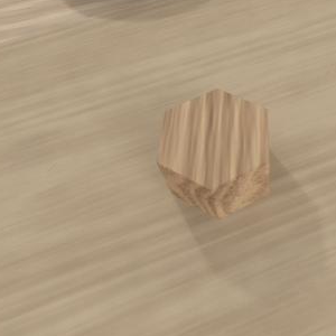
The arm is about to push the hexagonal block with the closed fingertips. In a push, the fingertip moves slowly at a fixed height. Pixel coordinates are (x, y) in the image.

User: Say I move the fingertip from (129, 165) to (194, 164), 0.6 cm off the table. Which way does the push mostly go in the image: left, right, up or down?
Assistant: right

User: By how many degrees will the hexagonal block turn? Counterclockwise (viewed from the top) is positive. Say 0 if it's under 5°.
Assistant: 0
